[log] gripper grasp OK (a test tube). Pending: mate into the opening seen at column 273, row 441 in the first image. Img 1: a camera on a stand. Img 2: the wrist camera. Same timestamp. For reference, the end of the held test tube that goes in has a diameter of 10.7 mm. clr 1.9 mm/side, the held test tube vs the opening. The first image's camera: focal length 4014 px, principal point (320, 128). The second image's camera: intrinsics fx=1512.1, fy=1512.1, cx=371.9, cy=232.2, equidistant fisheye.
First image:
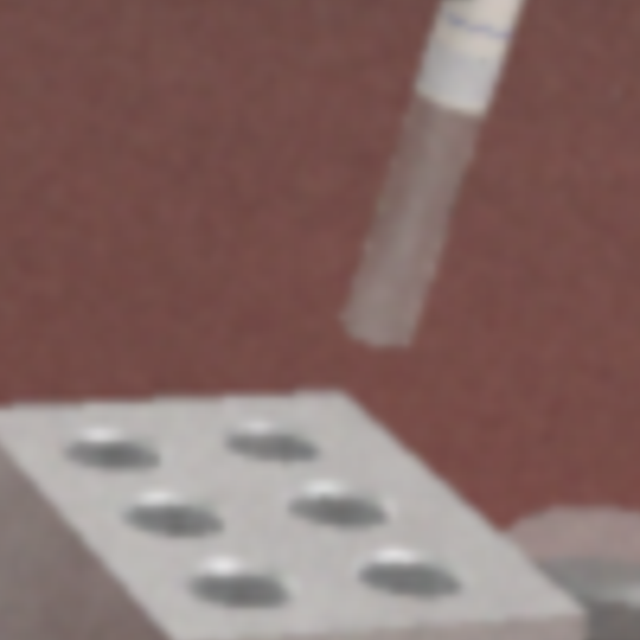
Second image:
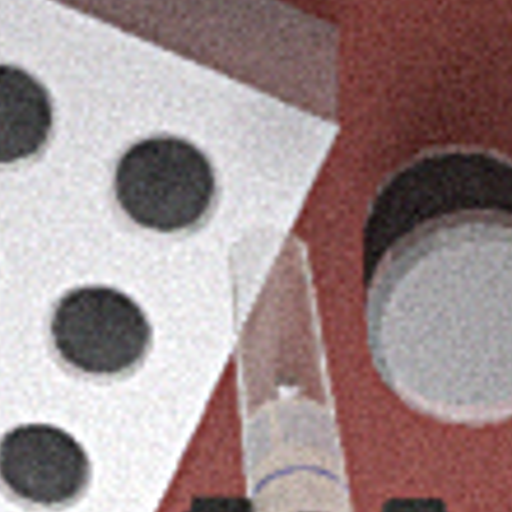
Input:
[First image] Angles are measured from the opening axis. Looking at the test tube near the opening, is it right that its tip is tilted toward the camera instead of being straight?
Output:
No
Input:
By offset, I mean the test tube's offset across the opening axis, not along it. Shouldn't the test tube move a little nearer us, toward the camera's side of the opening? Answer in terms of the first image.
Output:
Yes
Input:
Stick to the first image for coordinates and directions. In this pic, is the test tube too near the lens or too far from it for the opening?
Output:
Too far
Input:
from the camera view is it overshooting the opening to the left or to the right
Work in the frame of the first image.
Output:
to the right
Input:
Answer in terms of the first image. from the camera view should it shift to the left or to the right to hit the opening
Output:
to the left
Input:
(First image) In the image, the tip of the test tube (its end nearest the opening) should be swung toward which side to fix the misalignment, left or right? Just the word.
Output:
right
